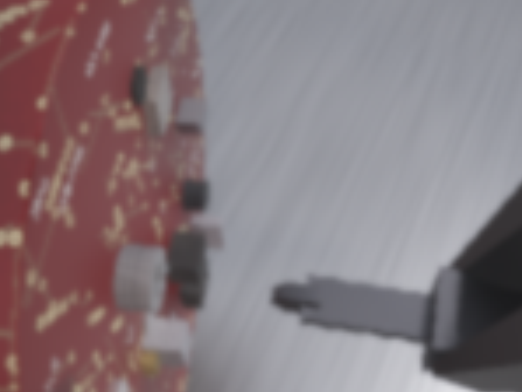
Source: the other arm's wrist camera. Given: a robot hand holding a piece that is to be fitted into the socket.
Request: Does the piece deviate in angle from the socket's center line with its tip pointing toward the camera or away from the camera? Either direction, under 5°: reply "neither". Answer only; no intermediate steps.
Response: neither
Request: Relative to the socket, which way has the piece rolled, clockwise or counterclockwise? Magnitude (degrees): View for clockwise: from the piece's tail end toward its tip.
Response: Unclear from this view: probably between 16° clockwise and 31° counterclockwise. A closer look or another angle would help.
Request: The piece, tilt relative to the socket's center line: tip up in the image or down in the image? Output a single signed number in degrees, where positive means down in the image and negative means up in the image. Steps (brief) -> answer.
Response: Tip at [271, 294]
30 mm back along its center line: [443, 322]
If it were straight, that would be at [445, 313]
The difference has a component of 9.2 px down in the image
At about 5.78 px/mm, that's 9.2 / 5.78 = 1.6 mm
Its tail end leans asin(1.6 / 30) = 3° that way, so its tip points up in the image
Final answer: -3
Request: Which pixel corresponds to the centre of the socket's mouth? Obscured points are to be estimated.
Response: [158, 280]
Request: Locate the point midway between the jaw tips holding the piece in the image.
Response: [456, 336]
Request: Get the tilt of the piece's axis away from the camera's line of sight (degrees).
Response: 87
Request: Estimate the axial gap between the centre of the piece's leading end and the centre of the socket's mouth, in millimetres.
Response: 20.8
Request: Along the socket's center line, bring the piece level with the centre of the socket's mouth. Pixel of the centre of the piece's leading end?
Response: [153, 283]
